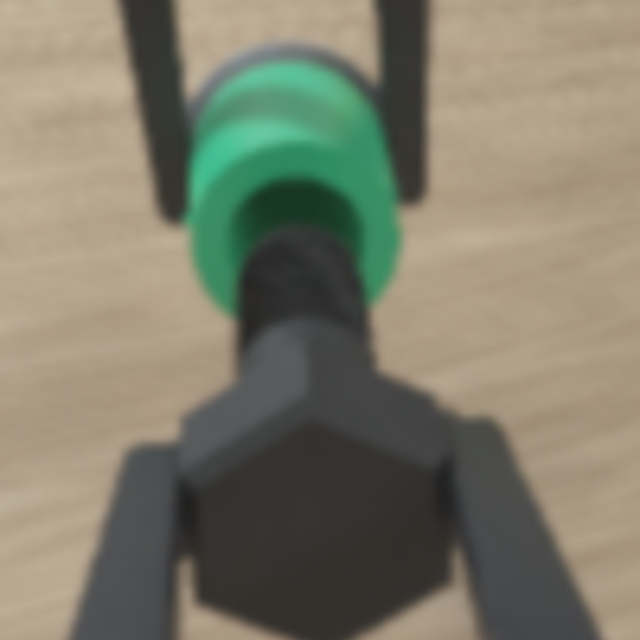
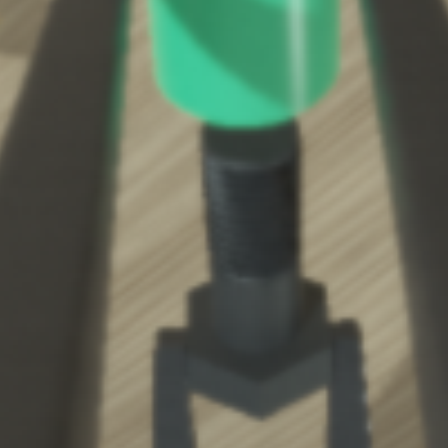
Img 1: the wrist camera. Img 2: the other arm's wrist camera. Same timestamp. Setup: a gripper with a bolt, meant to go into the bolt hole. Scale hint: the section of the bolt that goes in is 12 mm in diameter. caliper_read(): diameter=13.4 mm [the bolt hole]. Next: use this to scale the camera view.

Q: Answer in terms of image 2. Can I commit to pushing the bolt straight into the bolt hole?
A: Yes. It's lined up and straight, so guide it straight in.

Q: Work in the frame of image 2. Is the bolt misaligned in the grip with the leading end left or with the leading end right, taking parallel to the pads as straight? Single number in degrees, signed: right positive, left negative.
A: 0

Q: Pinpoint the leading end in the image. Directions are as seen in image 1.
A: (299, 285)

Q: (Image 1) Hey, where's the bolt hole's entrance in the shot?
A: (295, 241)

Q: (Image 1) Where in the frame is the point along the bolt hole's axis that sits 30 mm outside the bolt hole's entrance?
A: (307, 377)

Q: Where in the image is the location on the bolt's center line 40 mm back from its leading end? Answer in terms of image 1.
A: (316, 502)

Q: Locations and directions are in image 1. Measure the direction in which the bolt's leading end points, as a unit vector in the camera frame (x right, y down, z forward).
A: [0.04, -0.34, 0.94]

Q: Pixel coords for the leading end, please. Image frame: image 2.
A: (250, 131)

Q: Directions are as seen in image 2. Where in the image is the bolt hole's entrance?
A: (247, 62)

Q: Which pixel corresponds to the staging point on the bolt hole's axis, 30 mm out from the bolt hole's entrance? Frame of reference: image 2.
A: (254, 241)

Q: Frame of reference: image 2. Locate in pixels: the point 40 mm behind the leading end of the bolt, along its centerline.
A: (258, 340)

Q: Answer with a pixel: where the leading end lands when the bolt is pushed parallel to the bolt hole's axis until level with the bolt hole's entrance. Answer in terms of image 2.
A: (247, 62)

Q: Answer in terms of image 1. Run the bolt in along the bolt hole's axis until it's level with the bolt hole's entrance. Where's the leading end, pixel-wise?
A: (295, 241)

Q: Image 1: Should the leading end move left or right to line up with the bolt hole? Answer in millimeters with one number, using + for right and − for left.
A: 0.0
